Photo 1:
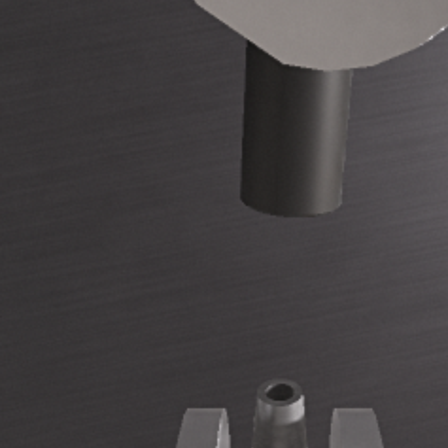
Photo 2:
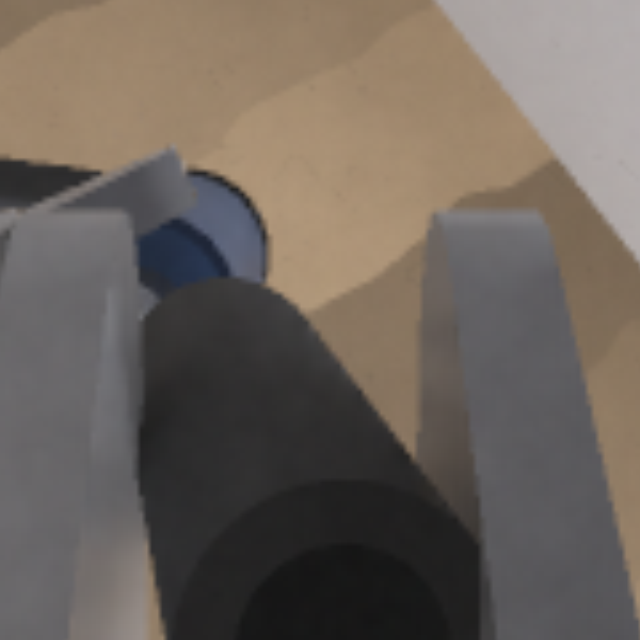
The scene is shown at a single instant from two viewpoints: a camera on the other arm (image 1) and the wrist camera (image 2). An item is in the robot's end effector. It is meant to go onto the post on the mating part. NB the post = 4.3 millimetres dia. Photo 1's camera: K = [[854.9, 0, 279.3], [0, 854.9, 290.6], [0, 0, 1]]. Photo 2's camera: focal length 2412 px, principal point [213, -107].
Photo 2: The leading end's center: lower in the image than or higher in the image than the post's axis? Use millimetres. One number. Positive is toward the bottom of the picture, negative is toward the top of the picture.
-2.4
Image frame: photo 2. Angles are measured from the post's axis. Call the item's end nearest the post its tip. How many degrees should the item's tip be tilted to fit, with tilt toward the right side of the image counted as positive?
8°
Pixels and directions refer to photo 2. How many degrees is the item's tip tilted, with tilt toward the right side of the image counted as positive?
-8°
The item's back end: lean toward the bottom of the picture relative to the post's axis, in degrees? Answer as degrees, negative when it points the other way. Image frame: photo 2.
0
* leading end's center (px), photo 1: [290, 203]
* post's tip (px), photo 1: [279, 392]
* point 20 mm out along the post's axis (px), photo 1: [279, 129]
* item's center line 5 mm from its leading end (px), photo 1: [294, 136]
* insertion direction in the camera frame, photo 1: [0.00, 0.86, 0.50]
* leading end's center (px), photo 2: [223, 378]
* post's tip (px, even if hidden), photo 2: [77, 386]
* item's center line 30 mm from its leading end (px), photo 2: [313, 584]
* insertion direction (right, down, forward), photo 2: [0.08, 0.03, 1.00]
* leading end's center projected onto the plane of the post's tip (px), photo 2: [245, 331]
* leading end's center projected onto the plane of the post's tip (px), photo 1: [289, 337]
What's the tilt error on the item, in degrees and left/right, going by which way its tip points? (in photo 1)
3° left
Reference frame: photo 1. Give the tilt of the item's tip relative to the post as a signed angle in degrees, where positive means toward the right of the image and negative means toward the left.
-3°
